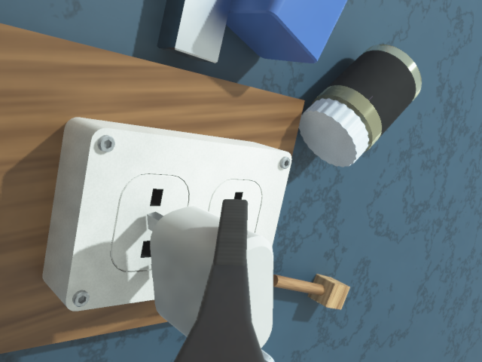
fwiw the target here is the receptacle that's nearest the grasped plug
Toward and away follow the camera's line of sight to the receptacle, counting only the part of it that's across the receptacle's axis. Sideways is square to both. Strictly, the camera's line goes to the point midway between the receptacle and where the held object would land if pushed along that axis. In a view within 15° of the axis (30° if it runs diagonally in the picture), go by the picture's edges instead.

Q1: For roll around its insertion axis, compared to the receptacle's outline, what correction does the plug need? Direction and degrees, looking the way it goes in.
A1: Clockwise 15.8°

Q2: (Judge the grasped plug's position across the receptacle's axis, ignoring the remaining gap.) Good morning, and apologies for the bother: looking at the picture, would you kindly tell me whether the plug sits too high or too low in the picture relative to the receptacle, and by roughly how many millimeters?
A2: Too low, by 6.8 mm

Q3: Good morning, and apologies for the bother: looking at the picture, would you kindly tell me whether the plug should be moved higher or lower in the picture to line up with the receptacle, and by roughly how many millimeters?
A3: Higher, by 6.8 mm

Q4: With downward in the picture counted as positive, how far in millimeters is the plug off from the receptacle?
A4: +6.8 mm

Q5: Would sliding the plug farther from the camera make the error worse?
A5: Yes

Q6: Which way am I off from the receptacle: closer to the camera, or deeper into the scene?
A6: Deeper into the scene.

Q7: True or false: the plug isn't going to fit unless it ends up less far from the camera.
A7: True
